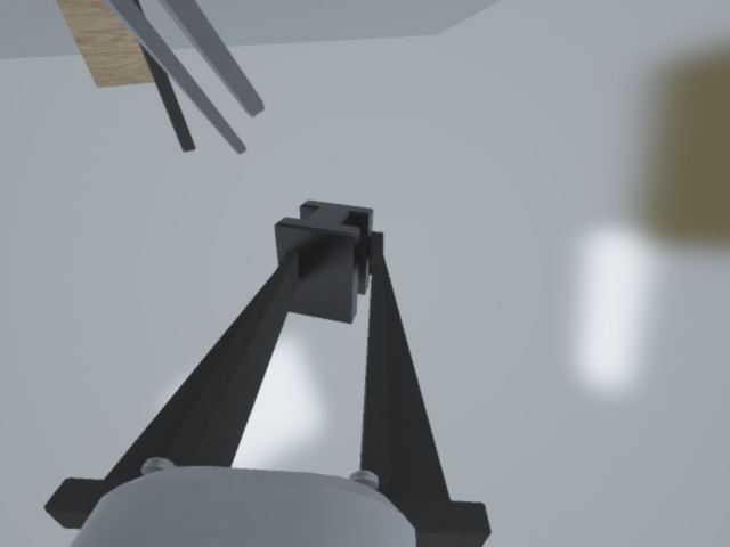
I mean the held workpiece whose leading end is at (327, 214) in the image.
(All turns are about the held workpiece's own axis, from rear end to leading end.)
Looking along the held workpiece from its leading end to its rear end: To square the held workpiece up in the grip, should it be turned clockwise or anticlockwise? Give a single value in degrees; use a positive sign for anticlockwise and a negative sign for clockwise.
+12
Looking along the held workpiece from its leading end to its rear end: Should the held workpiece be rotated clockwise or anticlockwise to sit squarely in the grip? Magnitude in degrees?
12 degrees anticlockwise
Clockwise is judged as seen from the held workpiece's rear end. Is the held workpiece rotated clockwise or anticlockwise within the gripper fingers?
anticlockwise
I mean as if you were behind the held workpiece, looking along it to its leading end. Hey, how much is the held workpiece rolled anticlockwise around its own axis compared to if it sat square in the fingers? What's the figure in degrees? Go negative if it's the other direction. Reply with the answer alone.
+12
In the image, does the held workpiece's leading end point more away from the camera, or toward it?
toward
